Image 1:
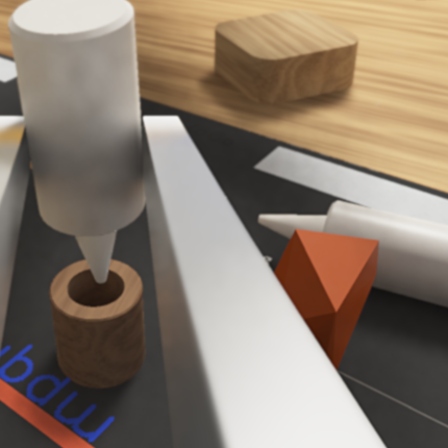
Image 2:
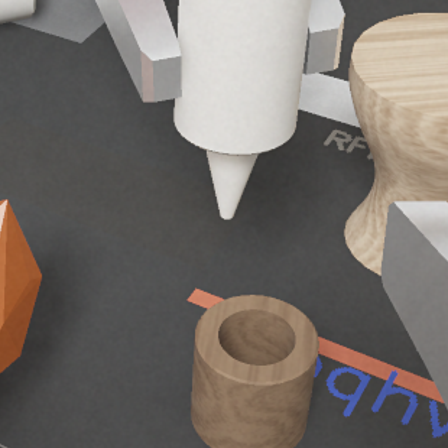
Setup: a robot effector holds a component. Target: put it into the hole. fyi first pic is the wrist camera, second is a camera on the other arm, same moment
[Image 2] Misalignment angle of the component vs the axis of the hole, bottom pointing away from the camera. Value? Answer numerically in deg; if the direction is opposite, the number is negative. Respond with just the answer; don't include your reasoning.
-3
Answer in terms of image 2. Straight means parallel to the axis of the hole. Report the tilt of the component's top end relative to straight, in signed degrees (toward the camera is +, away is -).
-3°
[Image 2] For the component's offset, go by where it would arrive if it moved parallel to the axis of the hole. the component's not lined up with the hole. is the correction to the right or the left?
to the right
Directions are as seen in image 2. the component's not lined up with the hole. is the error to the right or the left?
to the left
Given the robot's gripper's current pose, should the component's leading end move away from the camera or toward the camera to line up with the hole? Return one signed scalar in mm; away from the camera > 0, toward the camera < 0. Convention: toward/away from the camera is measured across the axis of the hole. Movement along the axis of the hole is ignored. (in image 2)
-14.7
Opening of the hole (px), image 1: (95, 286)
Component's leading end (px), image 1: (101, 279)
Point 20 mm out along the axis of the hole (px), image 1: (90, 220)
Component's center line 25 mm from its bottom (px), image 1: (90, 184)
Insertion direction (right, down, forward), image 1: [0.06, 0.87, 0.48]
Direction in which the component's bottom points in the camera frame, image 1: [0.09, 0.85, 0.52]
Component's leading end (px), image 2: (226, 215)
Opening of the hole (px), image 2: (256, 336)
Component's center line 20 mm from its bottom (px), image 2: (234, 124)
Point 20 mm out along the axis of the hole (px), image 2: (265, 257)
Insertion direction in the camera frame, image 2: [0.04, 0.75, 0.66]
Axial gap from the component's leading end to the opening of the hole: 16.3 mm
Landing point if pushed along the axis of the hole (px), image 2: (222, 278)
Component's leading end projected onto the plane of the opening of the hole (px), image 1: (105, 335)
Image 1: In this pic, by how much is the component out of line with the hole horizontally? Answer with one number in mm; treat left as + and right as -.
-1.3 mm
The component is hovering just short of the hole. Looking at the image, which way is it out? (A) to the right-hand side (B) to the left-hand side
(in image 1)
A
